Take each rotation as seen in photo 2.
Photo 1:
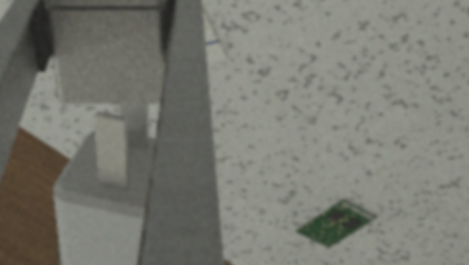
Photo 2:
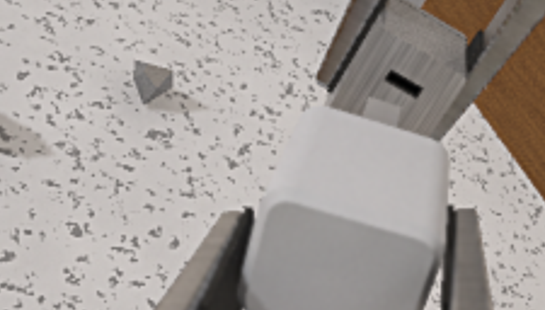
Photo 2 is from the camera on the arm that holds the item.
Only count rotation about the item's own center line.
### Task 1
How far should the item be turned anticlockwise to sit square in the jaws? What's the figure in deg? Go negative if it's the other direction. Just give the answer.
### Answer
+20

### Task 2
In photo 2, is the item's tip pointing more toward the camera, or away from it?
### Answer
Away

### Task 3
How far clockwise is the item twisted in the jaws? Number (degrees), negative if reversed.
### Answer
+20
